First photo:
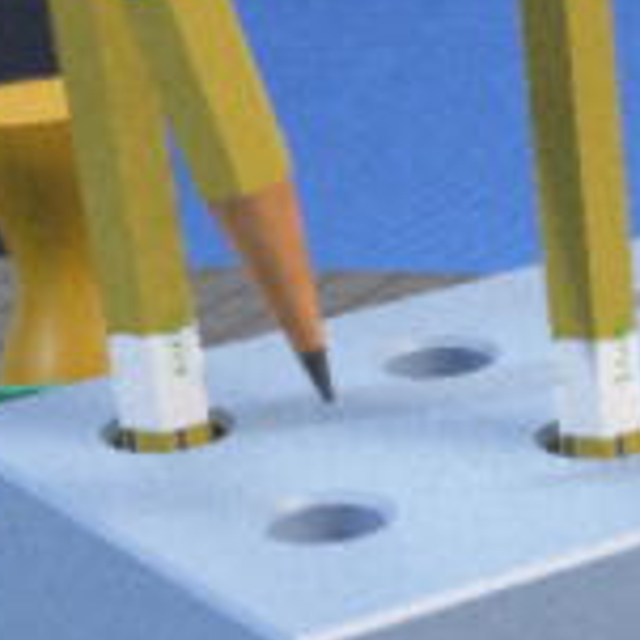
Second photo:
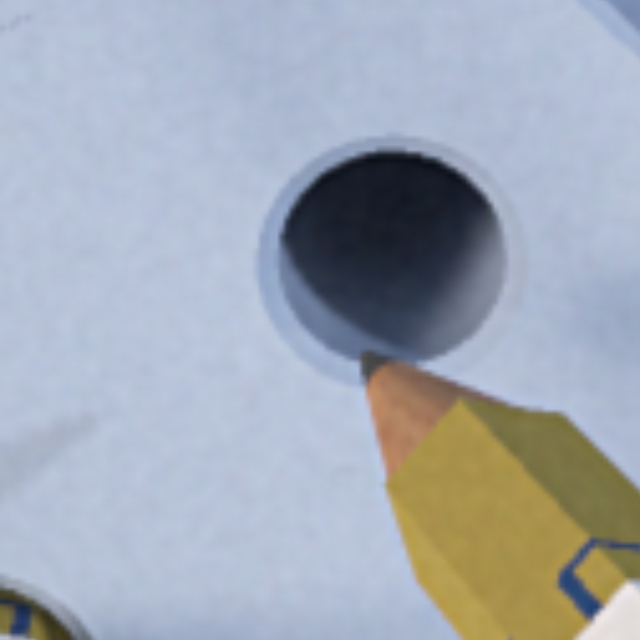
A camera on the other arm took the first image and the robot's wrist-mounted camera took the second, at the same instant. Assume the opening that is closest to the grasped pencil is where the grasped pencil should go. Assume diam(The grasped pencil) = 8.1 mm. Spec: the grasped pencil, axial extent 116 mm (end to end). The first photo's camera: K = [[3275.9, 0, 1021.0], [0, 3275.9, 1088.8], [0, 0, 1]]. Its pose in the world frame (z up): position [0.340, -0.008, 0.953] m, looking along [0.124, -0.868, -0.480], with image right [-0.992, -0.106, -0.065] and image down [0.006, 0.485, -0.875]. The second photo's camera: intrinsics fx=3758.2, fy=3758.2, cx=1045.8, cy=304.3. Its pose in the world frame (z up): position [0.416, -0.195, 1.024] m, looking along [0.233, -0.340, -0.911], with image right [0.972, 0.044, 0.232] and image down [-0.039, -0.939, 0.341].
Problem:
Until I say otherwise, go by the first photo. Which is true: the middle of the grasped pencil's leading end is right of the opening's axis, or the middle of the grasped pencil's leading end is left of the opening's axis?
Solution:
right

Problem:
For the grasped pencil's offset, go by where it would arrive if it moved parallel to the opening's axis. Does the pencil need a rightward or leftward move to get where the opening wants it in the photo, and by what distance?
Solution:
Leftward, 1.5 mm

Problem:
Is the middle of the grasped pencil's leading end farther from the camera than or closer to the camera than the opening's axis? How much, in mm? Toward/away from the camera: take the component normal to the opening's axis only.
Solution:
farther, 0.8 mm

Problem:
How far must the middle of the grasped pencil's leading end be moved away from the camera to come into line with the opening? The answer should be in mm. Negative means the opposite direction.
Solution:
-0.8

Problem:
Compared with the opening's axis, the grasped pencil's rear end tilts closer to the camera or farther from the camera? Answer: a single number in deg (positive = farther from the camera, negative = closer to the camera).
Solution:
4

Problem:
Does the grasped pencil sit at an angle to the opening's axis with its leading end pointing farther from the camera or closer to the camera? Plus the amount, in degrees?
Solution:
closer, 4°

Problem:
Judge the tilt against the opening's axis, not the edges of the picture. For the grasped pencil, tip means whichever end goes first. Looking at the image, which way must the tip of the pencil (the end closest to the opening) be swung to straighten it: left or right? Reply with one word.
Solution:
left

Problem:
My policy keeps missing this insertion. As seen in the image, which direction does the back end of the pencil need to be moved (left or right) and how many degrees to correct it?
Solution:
Right, 13 degrees
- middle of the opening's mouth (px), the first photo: (325, 516)
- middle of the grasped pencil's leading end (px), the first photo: (329, 400)
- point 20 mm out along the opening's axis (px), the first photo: (291, 268)
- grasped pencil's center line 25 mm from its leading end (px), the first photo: (208, 84)
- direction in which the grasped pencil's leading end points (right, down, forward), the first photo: [0.25, 0.83, 0.50]
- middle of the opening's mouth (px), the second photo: (393, 265)
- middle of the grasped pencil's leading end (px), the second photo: (368, 359)
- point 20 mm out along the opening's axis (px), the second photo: (403, 417)
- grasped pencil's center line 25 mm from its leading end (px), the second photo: (552, 567)
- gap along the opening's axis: 9.1 mm
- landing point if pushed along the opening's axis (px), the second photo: (365, 293)
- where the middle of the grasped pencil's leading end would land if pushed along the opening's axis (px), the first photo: (344, 511)
